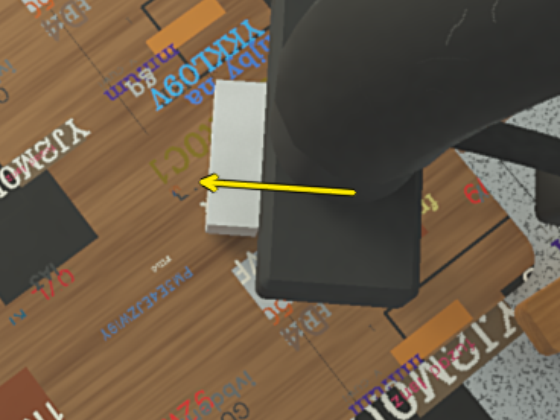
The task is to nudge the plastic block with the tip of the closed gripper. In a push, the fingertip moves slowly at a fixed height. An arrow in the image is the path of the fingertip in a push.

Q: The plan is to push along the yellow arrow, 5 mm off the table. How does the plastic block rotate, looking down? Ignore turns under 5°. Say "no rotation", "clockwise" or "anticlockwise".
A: clockwise
